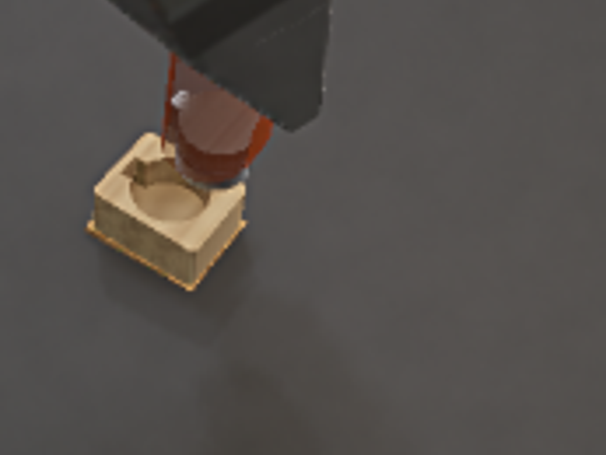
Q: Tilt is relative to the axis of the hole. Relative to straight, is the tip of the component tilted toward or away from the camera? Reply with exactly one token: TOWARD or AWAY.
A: AWAY

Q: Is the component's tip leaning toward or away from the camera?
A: It's leaning away from the camera.

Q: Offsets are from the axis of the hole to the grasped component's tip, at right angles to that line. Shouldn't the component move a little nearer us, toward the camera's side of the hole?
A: No

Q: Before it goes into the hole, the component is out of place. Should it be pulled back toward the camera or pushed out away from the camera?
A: Pushed out

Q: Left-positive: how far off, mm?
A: -5.8 mm

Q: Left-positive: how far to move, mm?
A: 5.8 mm
